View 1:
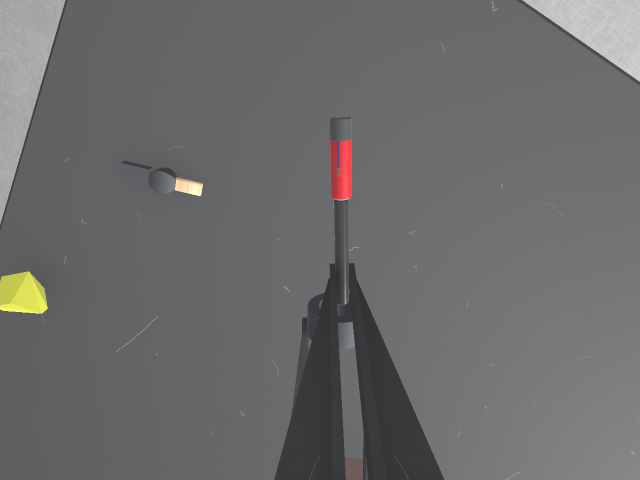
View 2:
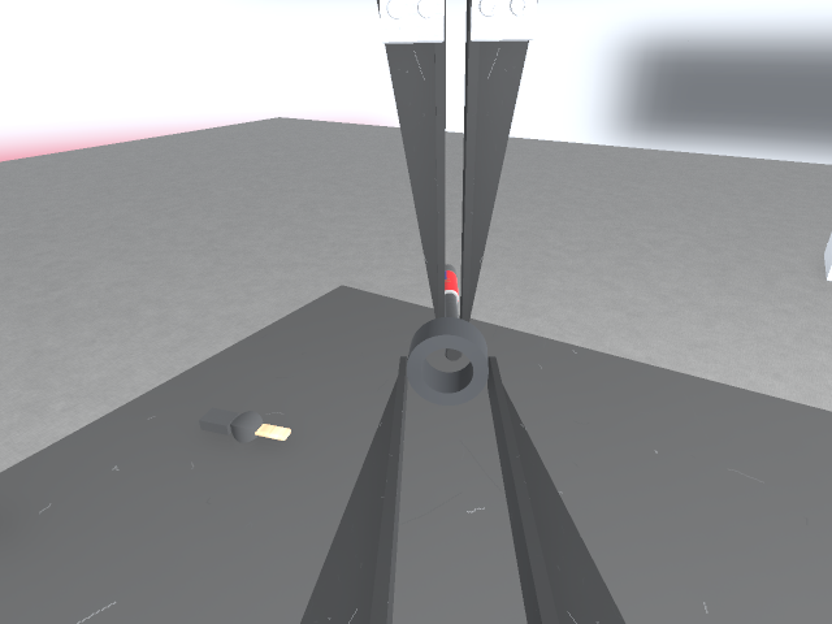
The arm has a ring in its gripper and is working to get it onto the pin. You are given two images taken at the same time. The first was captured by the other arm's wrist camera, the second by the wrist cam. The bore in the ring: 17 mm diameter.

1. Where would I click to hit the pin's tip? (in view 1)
(342, 302)
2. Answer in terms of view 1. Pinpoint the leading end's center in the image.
(338, 305)
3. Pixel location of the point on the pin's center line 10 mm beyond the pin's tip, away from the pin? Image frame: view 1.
(342, 321)
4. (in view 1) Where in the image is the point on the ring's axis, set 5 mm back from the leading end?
(337, 315)
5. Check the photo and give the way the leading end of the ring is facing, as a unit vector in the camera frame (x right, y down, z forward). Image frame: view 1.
[0.04, -0.93, -0.36]
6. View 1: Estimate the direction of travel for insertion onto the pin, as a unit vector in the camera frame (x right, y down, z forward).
[-0.03, -0.93, -0.36]
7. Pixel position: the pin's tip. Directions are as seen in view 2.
(453, 354)
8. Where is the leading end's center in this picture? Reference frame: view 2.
(448, 351)
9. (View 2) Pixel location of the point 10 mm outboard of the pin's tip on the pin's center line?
(455, 368)
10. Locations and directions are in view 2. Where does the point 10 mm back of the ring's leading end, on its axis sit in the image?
(447, 366)
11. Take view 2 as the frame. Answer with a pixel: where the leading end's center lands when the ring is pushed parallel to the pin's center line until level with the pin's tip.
(448, 350)
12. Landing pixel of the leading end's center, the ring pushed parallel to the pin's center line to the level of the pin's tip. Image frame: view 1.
(338, 304)
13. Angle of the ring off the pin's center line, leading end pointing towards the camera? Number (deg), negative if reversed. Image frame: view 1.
0
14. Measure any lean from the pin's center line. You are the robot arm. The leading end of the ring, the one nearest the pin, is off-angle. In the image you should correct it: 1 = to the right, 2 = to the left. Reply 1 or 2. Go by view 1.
2
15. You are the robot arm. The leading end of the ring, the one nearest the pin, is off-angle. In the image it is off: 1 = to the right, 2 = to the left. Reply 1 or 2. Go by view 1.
1
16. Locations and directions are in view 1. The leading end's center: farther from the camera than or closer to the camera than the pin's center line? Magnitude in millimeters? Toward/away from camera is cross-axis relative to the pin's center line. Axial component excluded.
2 mm closer
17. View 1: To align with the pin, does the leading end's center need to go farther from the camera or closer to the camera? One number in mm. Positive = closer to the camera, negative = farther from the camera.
-2
